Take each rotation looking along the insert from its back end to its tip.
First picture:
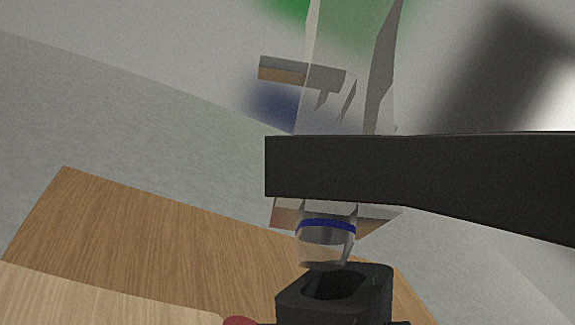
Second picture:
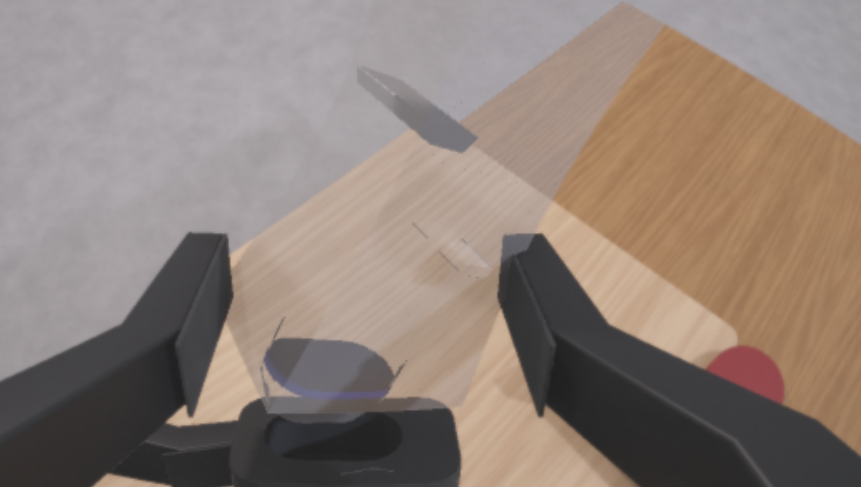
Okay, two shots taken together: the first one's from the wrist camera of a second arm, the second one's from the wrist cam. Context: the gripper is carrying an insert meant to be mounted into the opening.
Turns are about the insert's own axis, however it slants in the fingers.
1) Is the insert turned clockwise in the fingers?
no
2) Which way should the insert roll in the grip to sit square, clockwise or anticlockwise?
clockwise
